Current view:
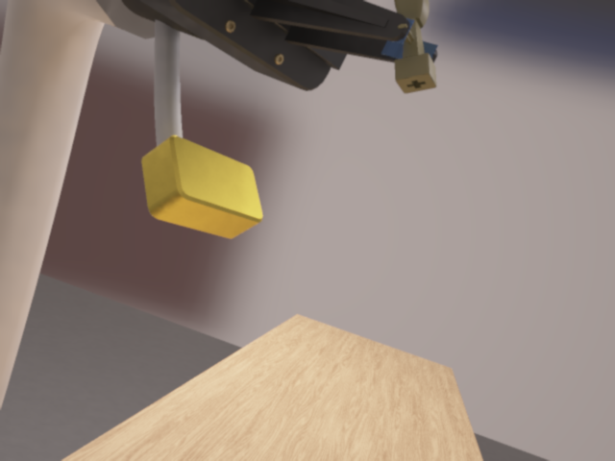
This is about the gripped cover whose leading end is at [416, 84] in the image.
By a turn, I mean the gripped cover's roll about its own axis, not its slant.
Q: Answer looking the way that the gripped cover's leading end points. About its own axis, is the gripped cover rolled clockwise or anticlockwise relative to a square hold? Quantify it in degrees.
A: Anticlockwise, 12°

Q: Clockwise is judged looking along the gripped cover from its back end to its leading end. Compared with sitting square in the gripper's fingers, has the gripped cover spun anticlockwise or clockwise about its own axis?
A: Anticlockwise

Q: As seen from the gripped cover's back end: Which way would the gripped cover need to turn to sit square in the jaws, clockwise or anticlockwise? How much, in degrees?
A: Clockwise, 12°
